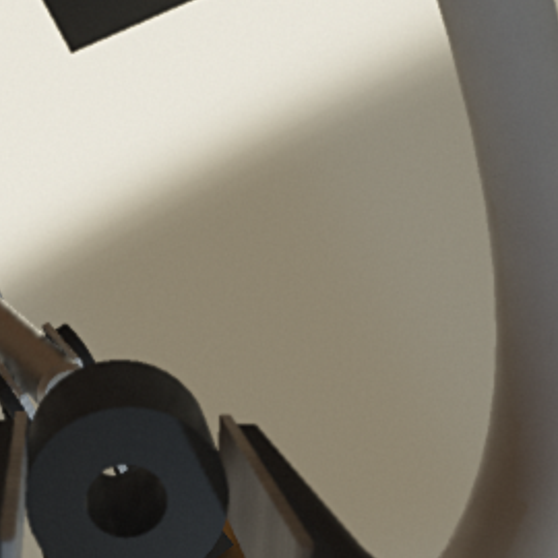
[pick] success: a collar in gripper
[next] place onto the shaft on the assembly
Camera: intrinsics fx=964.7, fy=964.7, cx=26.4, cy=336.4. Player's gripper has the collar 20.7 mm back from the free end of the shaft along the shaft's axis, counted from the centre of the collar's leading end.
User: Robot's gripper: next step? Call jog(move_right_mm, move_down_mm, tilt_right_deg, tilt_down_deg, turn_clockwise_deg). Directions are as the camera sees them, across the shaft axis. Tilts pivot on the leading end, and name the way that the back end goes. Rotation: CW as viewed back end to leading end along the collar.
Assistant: jog(1.1, 1.0, 20, 0, 0)
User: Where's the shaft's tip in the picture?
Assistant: (66, 392)
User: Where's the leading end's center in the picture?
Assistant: (118, 442)
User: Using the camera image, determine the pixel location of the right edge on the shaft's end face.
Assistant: (87, 390)
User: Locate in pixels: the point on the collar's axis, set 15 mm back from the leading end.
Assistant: (126, 499)
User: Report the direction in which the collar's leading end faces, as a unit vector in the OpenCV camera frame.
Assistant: [0.03, -0.31, 0.95]
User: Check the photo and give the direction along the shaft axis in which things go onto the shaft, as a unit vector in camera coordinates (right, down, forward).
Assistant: [-0.32, -0.29, 0.90]
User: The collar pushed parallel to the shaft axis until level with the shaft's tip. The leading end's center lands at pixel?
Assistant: (59, 387)
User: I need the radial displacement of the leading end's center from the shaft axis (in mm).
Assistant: 1 mm
